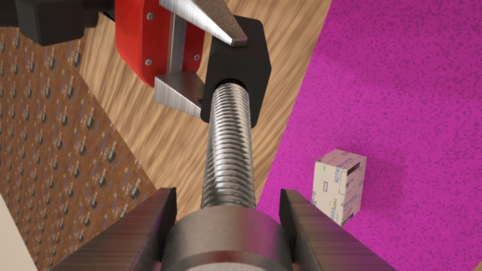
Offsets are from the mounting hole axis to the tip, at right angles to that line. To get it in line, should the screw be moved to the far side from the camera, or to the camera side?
To the far side from the camera, 8 mm.
